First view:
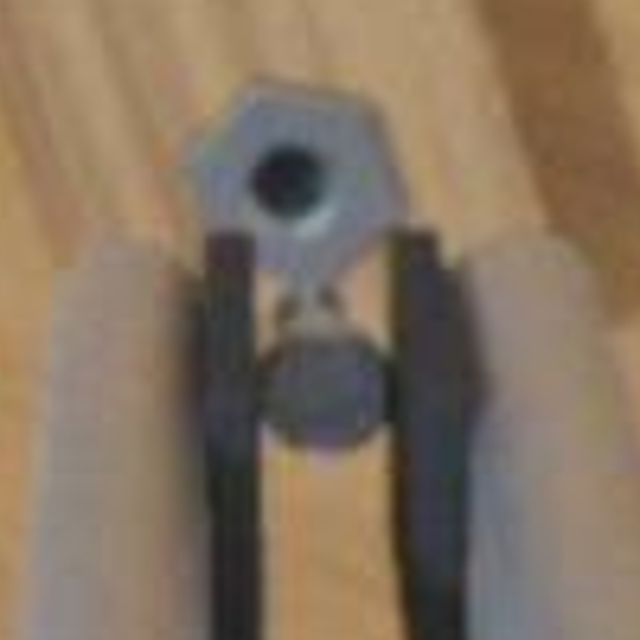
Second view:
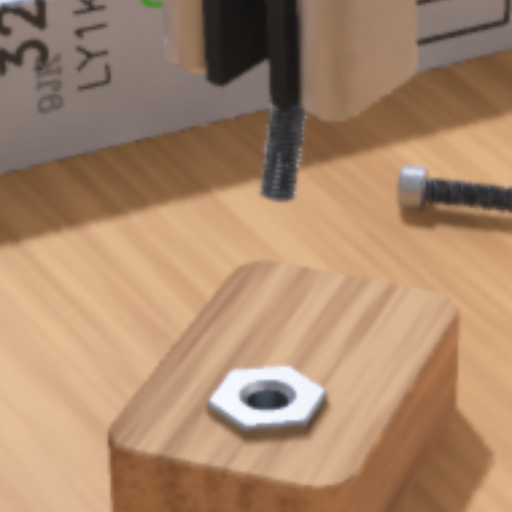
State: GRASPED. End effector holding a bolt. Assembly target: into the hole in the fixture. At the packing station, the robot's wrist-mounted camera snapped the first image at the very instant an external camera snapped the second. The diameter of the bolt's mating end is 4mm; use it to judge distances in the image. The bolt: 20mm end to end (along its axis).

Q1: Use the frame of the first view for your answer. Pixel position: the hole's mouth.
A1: [290, 188]
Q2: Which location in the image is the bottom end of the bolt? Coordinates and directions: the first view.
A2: [308, 317]
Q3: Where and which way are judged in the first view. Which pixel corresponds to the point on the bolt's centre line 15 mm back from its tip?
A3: [321, 373]
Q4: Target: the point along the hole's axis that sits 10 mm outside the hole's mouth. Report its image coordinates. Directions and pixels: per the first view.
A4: [295, 247]
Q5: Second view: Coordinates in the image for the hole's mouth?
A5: [267, 395]
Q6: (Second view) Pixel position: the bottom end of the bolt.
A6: [276, 195]
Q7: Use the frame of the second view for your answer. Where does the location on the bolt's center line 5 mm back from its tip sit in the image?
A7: [282, 153]
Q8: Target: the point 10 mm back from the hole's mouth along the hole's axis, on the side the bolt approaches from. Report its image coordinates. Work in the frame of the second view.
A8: [266, 321]
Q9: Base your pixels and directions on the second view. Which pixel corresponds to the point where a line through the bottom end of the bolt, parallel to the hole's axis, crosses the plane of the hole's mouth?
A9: [278, 388]
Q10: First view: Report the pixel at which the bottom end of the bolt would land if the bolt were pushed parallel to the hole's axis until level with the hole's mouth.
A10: [292, 159]
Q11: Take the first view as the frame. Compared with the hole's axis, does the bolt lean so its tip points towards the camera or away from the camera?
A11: Away
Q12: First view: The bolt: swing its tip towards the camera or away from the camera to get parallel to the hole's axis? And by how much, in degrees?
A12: Towards, 12°
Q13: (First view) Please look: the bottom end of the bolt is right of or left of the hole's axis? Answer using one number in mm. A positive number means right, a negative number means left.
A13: 0
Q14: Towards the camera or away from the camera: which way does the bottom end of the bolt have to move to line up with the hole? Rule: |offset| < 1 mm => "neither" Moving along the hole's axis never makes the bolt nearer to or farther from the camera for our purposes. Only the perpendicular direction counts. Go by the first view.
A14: Away
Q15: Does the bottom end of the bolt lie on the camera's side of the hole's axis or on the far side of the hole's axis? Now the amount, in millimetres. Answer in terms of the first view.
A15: Camera's side, 2 mm
